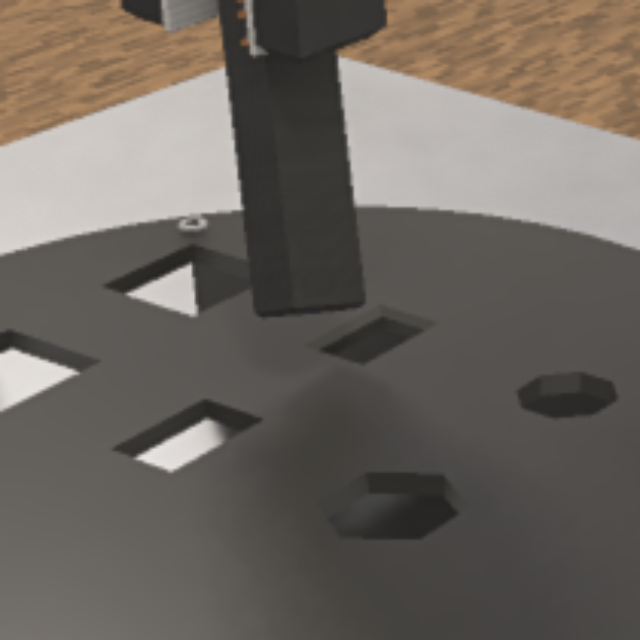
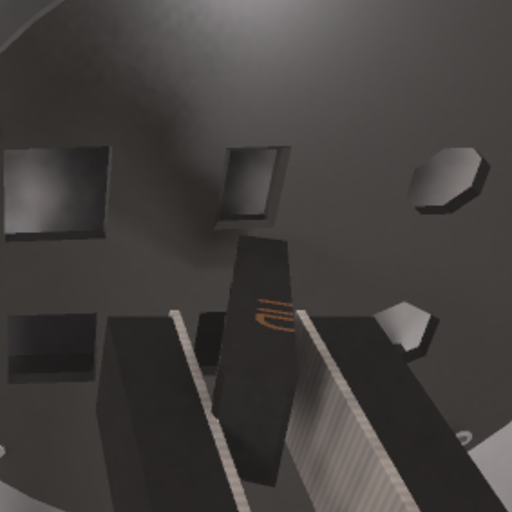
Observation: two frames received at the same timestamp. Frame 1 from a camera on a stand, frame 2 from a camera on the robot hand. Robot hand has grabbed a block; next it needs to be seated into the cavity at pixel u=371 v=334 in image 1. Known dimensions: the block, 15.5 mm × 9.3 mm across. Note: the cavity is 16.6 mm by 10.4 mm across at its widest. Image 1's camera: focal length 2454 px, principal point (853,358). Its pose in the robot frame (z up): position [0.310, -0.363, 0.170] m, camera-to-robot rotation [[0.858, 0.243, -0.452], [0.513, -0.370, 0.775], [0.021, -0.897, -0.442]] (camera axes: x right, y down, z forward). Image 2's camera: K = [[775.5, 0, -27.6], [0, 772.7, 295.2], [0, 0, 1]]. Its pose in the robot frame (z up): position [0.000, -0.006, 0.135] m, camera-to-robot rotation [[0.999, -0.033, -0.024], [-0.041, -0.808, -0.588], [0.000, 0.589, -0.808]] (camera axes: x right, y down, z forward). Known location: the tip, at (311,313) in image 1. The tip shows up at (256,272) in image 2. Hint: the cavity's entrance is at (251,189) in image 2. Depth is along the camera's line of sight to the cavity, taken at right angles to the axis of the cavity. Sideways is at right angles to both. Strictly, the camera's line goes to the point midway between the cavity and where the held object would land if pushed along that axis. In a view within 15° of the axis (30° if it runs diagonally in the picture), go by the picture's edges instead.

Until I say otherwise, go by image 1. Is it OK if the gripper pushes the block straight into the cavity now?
No. Tilt the block's back end 2° right and 26° towards the camera, pivoting on its tip. Twist it 2° counterclockwise, as seen from its back end. Shift the block 9 mm right and 11 mm away from the camera. Then push it straight in.
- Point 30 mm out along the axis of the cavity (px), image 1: (359,166)
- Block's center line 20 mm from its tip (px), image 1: (296,189)
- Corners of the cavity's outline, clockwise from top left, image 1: (314,344), (380,309), (428,323), (362,360)
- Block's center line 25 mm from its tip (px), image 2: (254,309)
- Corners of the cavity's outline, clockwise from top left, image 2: (232,153), (283,151), (268,222), (220,224)
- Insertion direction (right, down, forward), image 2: [0.00, -0.59, 0.81]
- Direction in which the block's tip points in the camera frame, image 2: [0.34, -0.30, 0.89]
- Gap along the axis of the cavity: 10 mm
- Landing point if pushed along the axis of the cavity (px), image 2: (243,247)
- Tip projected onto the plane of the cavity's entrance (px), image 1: (316,367)
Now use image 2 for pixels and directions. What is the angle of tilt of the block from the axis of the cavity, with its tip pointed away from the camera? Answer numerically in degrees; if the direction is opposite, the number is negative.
+26
